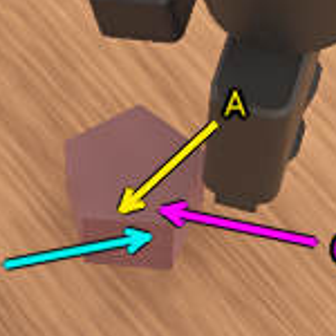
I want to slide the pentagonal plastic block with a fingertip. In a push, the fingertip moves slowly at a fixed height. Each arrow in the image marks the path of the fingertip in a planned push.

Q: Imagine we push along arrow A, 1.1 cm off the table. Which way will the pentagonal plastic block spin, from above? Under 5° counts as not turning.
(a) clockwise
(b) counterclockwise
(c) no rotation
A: c
